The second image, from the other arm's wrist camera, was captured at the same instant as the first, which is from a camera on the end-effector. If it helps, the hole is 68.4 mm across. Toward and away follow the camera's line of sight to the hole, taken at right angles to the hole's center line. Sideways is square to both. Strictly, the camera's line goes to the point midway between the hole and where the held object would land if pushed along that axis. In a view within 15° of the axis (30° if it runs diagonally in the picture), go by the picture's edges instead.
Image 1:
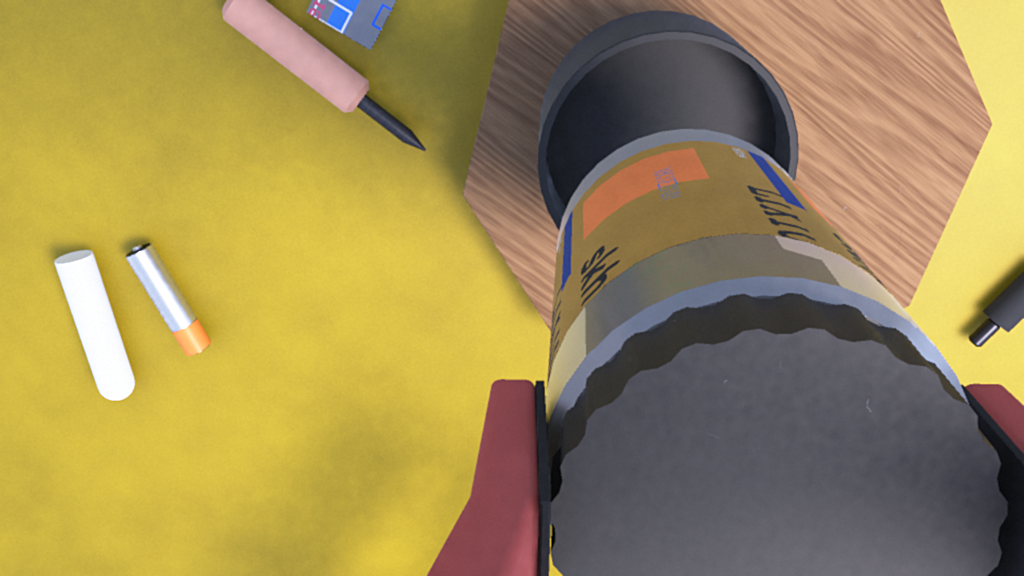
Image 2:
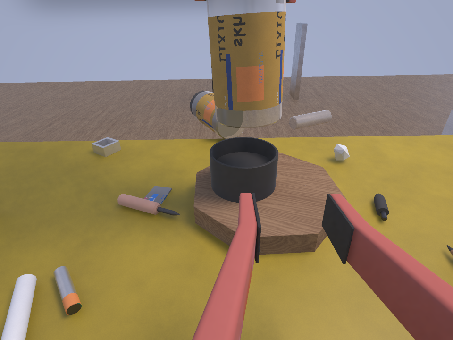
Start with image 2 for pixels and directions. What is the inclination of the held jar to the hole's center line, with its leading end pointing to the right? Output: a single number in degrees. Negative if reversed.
2
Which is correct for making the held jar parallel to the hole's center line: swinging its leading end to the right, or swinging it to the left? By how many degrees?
Left, 2°
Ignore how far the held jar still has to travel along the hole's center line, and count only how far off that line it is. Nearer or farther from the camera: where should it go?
farther
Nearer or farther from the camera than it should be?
nearer
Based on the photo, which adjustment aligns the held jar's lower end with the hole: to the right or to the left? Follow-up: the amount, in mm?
Left, 4.0 mm
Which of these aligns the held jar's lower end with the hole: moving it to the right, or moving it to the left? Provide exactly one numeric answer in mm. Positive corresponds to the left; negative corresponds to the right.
4.0
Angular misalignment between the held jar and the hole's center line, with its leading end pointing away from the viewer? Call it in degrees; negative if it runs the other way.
-2
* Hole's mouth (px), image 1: (667, 163)
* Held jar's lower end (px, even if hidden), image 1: (682, 251)
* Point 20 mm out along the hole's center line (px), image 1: (675, 184)
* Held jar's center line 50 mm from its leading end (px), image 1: (707, 330)
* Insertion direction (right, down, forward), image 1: [0.04, -0.39, 0.92]
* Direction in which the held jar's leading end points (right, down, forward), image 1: [0.07, -0.35, 0.94]
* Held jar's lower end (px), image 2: (248, 117)
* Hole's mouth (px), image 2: (243, 150)
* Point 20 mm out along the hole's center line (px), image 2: (243, 133)
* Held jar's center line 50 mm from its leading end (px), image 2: (247, 61)
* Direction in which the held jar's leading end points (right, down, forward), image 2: [0.06, 0.88, 0.47]
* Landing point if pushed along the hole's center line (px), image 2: (247, 155)
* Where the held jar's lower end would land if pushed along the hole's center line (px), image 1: (664, 201)
